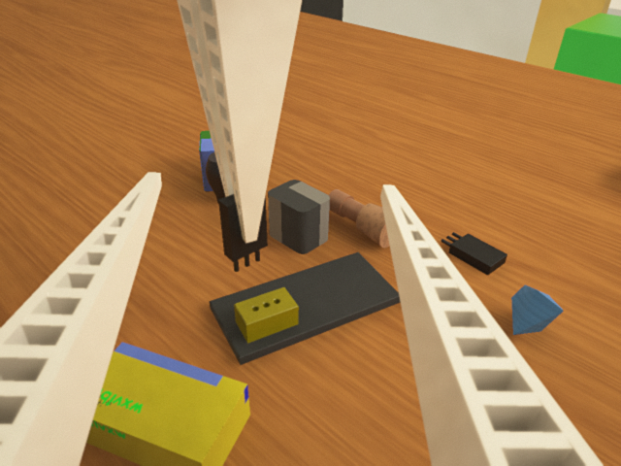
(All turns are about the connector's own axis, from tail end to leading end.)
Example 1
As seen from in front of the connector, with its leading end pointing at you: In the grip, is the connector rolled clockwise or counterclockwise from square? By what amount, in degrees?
clockwise, 12°
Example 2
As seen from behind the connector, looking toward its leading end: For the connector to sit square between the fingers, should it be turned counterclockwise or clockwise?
clockwise
